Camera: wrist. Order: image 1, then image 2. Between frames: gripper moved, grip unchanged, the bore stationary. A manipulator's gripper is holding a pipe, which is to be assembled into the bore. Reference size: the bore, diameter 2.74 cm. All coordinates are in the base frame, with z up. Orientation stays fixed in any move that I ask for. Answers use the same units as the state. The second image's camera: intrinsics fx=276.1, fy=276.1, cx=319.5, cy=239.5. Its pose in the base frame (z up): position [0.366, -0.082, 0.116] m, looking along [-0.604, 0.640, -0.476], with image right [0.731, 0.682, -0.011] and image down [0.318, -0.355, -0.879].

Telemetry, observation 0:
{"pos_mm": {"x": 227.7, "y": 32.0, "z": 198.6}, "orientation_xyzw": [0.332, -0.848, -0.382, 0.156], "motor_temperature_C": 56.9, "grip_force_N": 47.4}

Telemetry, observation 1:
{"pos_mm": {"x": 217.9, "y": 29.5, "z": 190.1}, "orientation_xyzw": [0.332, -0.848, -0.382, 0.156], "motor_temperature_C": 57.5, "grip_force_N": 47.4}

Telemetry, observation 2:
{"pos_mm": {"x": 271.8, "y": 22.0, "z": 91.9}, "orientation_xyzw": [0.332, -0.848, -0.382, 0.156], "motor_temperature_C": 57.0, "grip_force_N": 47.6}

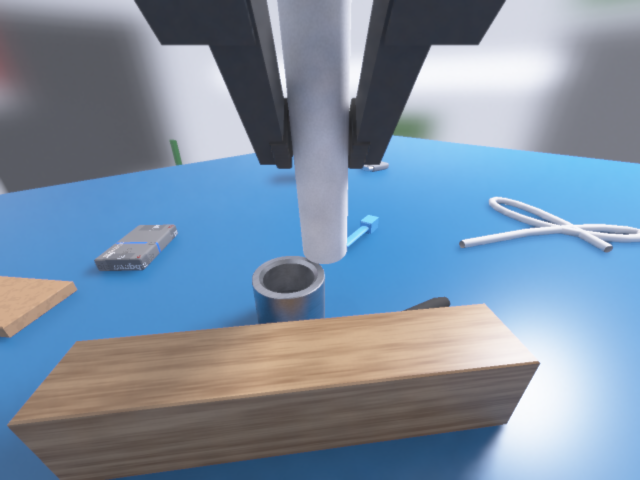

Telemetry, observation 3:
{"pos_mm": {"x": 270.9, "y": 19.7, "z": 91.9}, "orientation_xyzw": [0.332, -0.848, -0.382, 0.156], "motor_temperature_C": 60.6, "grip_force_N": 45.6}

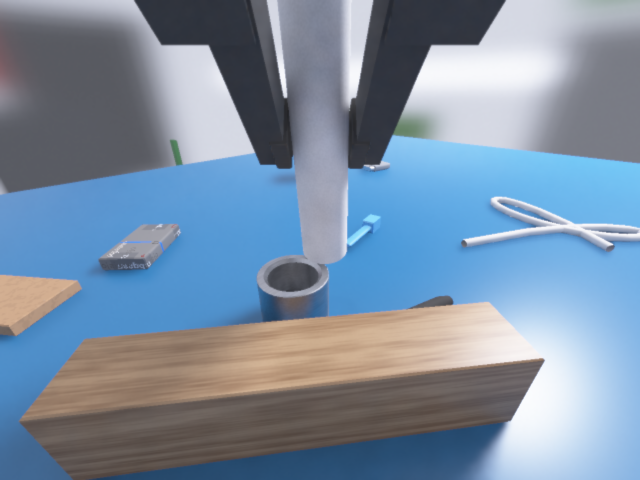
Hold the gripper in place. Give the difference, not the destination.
{"x": 0.0, "y": 0.0, "z": 0.0}
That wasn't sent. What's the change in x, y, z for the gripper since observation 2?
{"x": -0.9, "y": -2.3, "z": 0.0}
